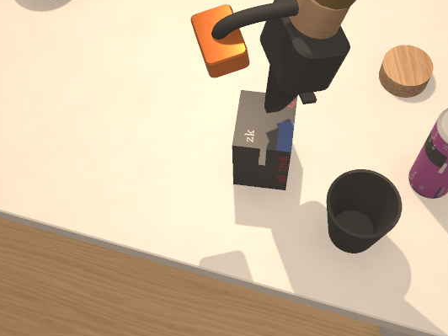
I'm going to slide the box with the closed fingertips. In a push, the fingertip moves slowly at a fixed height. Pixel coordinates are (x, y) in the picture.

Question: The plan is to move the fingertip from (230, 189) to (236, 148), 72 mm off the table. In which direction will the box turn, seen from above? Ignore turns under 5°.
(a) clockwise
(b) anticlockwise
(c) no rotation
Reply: a
